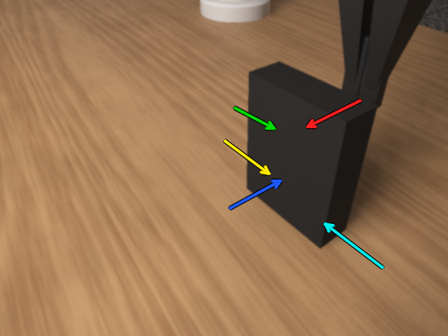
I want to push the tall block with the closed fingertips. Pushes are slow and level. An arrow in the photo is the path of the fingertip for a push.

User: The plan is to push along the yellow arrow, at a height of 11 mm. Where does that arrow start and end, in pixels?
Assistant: From (225, 141) to (268, 173)

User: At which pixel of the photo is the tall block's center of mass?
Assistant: (299, 154)

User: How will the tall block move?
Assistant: It slides along with almost no turn.
